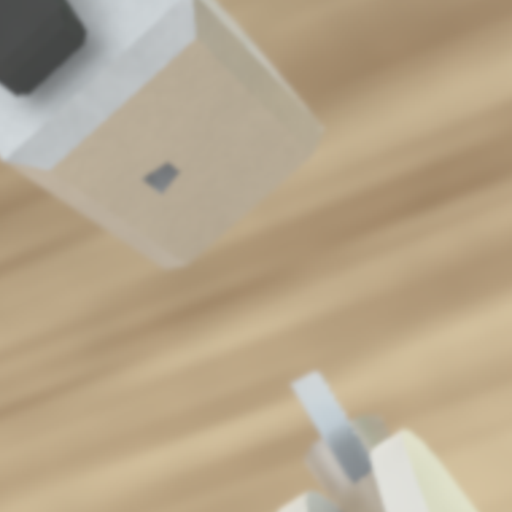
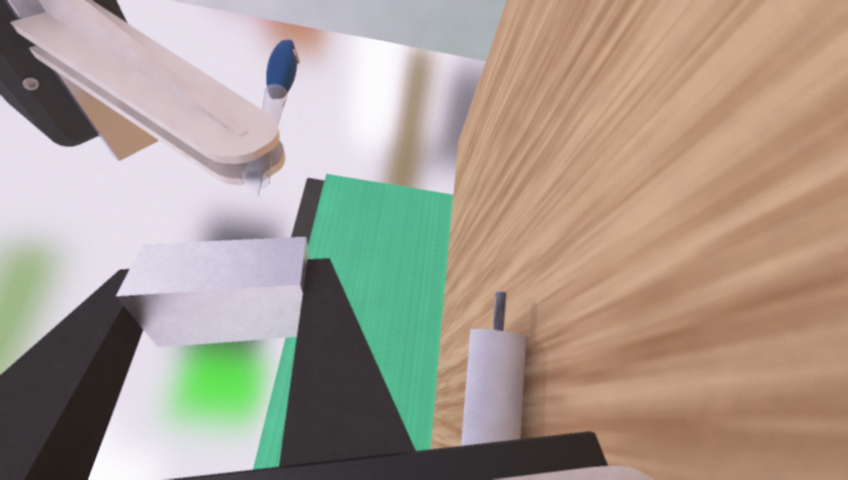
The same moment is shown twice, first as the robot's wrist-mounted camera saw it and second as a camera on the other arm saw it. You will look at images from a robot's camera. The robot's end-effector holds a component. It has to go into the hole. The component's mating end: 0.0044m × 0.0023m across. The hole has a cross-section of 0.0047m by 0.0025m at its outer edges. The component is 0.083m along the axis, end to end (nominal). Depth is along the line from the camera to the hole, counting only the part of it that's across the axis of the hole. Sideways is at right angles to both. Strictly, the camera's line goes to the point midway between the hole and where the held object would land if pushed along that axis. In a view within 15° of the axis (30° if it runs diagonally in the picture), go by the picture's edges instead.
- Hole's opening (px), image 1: [162, 176]
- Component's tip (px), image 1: [308, 382]
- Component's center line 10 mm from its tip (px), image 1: [371, 486]
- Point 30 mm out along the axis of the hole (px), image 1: [379, 451]
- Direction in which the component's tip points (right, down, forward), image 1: [-0.47, -0.84, 0.29]
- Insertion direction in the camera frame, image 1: [-0.55, -0.76, 0.33]
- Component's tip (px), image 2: [251, 194]
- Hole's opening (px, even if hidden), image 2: [230, 255]
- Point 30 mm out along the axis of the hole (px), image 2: [253, 179]
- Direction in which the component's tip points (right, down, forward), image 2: [0.09, 0.79, -0.61]
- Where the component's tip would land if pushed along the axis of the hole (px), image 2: [235, 251]
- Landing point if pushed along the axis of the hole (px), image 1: [158, 191]
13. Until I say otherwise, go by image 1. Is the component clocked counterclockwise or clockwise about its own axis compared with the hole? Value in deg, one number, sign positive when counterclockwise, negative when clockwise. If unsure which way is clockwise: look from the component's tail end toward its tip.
-6
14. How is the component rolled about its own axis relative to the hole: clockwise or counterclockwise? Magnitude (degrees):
Clockwise, 6°
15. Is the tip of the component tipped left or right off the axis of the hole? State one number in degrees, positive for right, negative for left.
7
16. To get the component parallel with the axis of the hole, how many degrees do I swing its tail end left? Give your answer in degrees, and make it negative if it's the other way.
-7
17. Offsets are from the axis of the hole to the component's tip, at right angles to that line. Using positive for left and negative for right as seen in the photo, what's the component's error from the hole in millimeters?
+1.0 mm
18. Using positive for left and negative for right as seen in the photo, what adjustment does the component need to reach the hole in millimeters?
-1.0 mm
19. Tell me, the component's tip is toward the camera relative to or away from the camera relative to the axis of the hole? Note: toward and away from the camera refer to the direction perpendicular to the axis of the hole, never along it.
Away
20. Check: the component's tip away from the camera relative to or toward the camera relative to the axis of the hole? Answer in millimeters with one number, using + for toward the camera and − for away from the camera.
-1.6
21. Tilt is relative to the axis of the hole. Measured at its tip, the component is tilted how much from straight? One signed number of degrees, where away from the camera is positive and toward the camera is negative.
-2°
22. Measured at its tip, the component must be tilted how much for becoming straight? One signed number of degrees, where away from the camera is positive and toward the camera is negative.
+2°
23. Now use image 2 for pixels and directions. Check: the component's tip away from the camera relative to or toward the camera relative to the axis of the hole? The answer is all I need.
Toward
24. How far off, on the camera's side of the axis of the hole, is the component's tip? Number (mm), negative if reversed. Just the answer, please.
1.7
